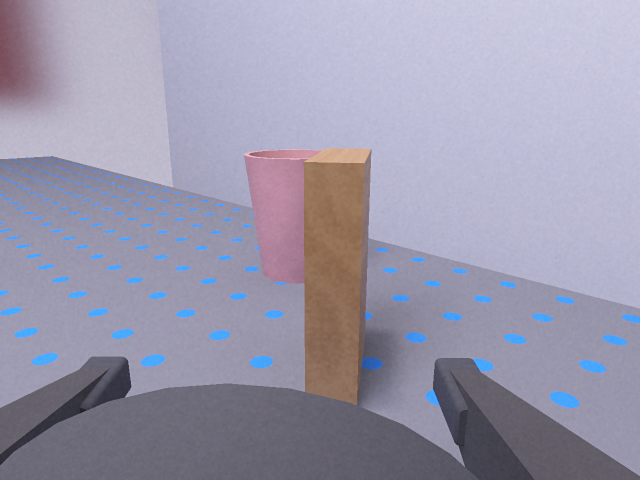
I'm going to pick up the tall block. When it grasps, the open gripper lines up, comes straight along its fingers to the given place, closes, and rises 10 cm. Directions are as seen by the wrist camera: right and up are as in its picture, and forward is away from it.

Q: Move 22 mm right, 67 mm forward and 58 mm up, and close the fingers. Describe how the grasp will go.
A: It's held firmly, and lifts cleanly.

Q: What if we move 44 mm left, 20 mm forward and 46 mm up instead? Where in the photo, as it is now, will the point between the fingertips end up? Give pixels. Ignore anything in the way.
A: [147, 208]

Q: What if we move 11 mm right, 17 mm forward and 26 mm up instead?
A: [323, 271]

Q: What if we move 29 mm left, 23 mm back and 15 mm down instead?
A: [140, 474]
